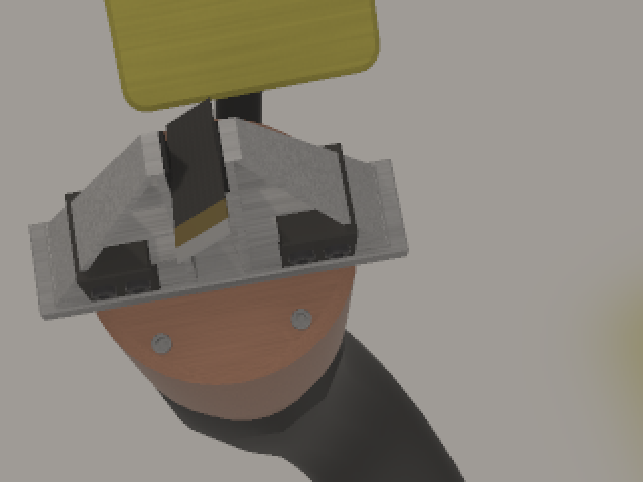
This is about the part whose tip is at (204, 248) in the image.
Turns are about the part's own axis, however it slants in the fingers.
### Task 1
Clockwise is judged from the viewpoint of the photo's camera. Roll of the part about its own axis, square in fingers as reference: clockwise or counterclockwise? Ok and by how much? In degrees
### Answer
Counterclockwise, 25°
